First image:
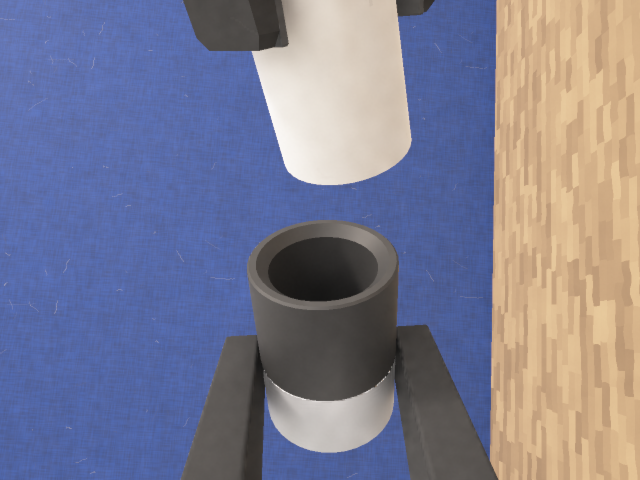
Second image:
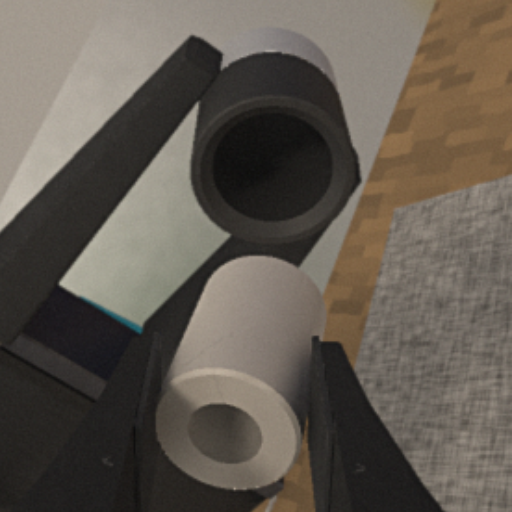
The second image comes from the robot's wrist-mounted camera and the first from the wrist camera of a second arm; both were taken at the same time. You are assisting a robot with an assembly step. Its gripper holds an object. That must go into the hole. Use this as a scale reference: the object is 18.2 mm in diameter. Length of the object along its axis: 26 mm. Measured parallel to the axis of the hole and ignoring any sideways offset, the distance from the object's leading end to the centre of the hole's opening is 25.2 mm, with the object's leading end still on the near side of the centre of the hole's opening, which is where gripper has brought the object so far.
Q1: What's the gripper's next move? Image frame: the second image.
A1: Tilt the object's back end 11 degrees to the right, pivoting on its leading end. Shift the object 2.2 mm to the right and 9.5 mm toward the viewer. Then push it straight in.
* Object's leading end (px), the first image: [346, 147]
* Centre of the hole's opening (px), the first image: [322, 258]
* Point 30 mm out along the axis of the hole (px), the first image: [312, 95]
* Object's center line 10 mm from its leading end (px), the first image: [333, 81]
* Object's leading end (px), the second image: [263, 310]
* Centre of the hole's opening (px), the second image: [272, 174]
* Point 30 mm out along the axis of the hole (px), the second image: [277, 272]
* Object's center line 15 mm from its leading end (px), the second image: [243, 374]
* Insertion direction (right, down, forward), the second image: [0.02, -0.44, 0.90]
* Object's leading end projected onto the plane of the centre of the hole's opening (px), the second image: [261, 224]
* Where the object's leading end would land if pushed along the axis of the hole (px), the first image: [350, 286]
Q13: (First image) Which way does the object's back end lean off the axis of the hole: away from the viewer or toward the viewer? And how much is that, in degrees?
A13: Toward, 6 degrees
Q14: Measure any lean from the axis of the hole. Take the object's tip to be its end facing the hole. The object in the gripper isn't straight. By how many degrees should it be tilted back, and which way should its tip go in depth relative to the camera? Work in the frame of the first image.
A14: 6°, tip toward the camera
